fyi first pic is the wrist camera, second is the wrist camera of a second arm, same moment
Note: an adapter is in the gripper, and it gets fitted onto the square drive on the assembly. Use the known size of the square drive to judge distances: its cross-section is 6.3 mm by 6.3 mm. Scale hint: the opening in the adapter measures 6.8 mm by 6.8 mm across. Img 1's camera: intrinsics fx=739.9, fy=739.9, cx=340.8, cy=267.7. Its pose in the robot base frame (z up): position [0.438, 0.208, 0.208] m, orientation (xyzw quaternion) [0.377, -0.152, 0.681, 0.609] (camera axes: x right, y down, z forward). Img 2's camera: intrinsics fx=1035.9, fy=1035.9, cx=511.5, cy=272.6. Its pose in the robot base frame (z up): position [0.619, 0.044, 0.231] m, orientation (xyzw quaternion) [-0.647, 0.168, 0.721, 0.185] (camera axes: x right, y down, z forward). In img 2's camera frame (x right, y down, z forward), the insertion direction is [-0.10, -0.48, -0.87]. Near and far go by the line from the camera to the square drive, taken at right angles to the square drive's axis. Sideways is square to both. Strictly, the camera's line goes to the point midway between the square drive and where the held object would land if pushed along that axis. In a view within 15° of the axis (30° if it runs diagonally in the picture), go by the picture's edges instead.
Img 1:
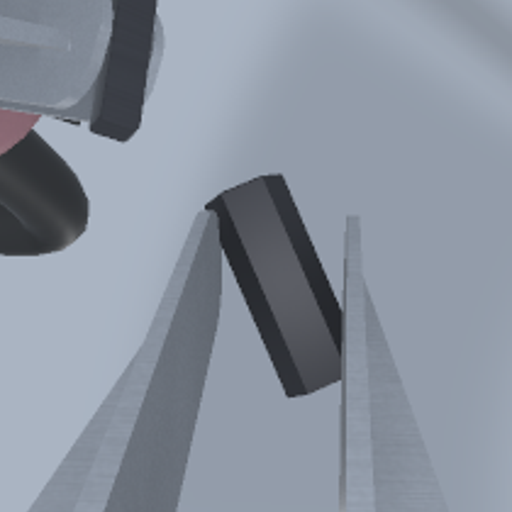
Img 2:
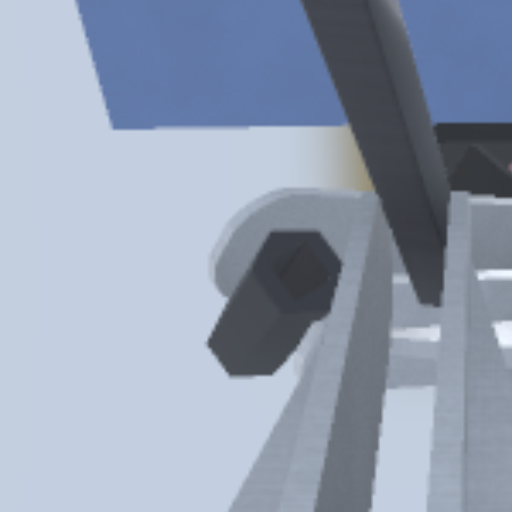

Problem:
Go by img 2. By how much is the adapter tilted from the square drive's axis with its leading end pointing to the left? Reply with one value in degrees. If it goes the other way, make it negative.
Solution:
-25
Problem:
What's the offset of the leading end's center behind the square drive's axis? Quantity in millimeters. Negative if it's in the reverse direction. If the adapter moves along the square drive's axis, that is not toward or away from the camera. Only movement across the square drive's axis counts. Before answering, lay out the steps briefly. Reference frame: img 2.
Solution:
Img 2: leading end at (300, 270), square drive at (446, 289)
Img 1: leading end at (242, 189), square drive at (113, 131)
Let g be the gap along the axis, d the offset away from img 2's camera, and s the offset to the right in img 2
s ≈ -17.4 mm
In img 2 it looks -9.2 mm out along the axis: 0.5 g - 0.86 d - 0.11 s = -9.2
In img 1 it looks 5.4 mm out along the axis: 0.88 g - 0.28 d - 0.38 s = 5.4
Solving: g = 3.4 mm, d = 14.9 mm
Answer: 14.9
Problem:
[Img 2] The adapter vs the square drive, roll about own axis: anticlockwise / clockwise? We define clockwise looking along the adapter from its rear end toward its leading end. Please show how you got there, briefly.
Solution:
Across its leading end, its midline runs from (272, 233) to (328, 308)
Matched to the square drive, that would run from (255, 252) to (344, 288)
So it's rolled about 35° anticlockwise
Answer: anticlockwise
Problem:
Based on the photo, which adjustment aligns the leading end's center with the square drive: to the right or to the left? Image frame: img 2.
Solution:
right
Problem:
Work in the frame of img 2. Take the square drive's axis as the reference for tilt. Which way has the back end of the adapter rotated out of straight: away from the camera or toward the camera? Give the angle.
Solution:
Away from the camera, 21°
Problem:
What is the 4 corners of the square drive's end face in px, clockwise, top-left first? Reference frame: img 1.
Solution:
(103, 119), (136, 130), (123, 143), (91, 132)
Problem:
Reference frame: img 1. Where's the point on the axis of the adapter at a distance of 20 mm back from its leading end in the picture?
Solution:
(289, 295)
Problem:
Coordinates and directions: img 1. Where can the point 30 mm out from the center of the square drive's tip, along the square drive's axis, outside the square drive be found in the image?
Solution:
(86, 315)
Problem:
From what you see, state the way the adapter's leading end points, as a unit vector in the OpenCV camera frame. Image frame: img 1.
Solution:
[-0.40, -0.92, 0.00]
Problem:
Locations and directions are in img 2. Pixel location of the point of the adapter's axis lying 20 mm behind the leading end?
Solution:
(269, 313)
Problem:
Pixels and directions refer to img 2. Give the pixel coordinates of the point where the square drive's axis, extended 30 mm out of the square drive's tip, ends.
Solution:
(475, 376)
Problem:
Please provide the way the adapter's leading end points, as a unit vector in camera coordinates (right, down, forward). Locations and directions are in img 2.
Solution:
[0.42, -0.34, -0.84]
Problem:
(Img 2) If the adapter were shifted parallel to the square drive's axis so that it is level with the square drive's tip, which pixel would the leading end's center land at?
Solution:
(293, 258)
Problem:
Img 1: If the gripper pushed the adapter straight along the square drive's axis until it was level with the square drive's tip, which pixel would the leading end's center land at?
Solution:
(244, 171)
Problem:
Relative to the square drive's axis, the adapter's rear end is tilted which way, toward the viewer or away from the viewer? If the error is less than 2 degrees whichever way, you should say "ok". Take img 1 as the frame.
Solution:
away
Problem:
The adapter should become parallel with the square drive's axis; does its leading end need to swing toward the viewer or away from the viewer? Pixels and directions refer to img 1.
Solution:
away
